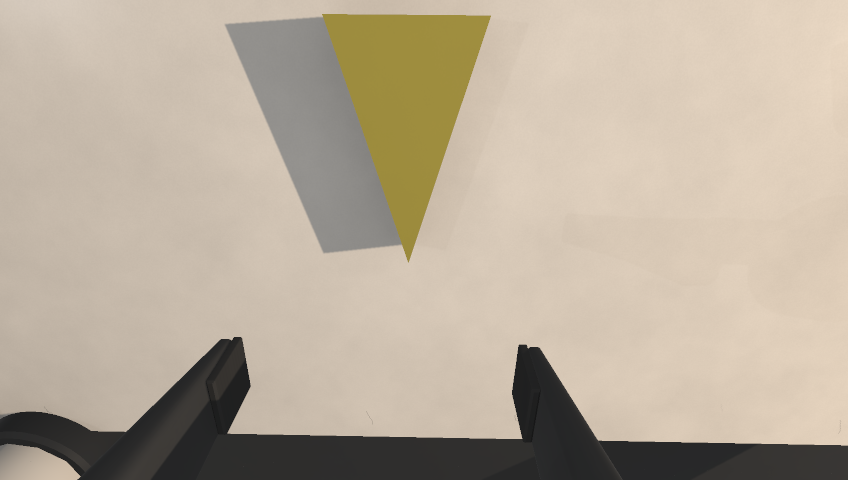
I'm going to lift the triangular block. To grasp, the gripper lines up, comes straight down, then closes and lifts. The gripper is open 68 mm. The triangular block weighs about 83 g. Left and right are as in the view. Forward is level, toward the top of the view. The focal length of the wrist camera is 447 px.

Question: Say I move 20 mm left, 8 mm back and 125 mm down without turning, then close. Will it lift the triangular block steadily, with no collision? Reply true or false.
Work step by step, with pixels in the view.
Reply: Open fingertips: (300, 212) and (432, 215)
Their height above the table: 13 mm
Way in: clear.
The fingers overlap it by 10 mm from their tips.
Width at the pads: 15 mm
Once gripped, the pads press on it about 15° from head-on.
Weight: about 83 g
Center of mass: (408, 107), 53 mm horizontally from the middle of where it's gripped
The pads can hold that.
Answer: true

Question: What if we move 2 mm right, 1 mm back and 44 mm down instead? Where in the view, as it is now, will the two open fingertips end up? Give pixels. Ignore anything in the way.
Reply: (300, 279) and (497, 285)

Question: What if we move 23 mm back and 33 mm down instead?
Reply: (293, 352) and (492, 357)
